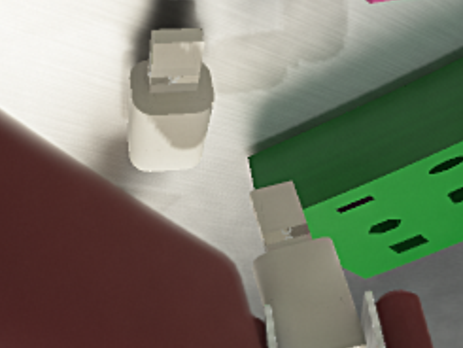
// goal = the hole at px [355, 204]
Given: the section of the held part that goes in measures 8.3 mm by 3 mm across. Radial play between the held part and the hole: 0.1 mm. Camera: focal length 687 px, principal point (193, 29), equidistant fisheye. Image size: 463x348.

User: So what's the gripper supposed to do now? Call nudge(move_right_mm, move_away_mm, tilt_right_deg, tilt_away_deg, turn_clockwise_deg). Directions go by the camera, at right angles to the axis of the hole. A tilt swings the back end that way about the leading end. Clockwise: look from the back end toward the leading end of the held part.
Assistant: nudge(15.9, 25.6, -5, -2, -31)
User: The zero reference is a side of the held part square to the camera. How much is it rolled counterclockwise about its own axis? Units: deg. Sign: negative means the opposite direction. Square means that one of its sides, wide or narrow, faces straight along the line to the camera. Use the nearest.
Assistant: -10
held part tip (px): (270, 189)
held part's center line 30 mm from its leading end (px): (318, 339)
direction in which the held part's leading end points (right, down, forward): [-0.23, -0.76, 0.61]
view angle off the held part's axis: 67 degrees
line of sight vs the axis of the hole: 68 degrees
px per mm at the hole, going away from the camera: 1.7
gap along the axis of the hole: 0.0028 m
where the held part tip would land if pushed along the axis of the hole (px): (267, 175)
